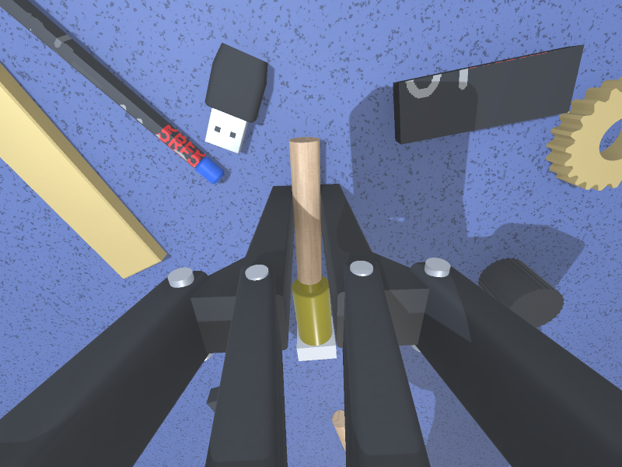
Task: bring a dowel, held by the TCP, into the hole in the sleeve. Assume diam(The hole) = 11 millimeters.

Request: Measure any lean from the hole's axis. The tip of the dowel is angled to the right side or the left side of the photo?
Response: It is angled to the left side.

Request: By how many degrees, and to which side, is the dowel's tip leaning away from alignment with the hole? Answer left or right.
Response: 3 degrees, left
